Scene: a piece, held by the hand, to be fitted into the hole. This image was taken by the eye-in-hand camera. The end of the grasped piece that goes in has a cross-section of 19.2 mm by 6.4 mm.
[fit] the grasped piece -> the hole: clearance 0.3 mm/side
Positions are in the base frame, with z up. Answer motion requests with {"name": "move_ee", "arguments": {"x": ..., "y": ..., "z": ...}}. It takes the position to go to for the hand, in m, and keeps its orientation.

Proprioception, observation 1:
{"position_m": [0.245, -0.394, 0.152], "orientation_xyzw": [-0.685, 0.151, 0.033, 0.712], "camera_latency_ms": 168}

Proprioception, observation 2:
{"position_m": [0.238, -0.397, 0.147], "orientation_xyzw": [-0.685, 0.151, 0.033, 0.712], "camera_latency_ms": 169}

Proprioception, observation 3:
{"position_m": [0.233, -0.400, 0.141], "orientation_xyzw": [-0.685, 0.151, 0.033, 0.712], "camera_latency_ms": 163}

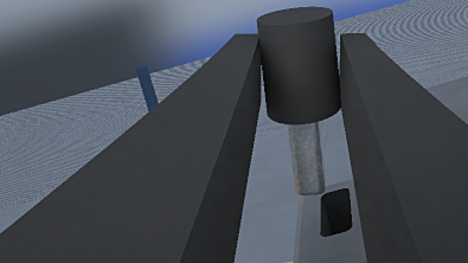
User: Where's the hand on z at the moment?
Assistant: 0.141

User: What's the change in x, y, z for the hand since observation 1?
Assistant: [-0.012, -0.006, -0.011]
